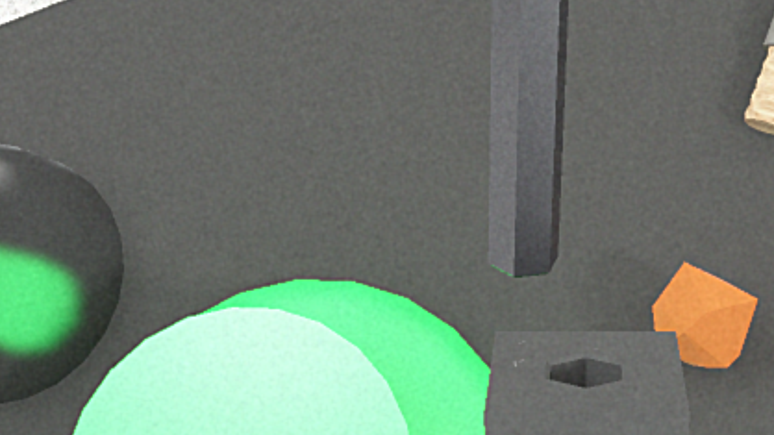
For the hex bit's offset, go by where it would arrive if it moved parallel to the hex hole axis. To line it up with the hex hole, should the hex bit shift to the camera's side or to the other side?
the camera's side
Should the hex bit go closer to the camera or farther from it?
Closer
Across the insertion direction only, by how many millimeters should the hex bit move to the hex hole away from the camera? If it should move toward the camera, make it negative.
-8.3 mm
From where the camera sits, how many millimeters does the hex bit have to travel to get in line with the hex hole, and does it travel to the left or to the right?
6.1 mm, to the right
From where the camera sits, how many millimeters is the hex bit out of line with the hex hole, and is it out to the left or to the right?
6.1 mm, to the left
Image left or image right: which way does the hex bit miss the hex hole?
Image left
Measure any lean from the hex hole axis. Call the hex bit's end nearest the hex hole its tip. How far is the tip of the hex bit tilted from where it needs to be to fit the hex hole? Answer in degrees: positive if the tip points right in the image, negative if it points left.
-2°
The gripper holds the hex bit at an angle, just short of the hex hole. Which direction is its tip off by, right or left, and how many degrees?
Left, 2 degrees
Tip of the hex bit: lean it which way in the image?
Right
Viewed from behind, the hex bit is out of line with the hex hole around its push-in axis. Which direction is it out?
Clockwise
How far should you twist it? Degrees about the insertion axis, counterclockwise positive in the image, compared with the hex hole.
+13
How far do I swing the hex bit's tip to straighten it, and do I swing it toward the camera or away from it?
9°, toward the camera
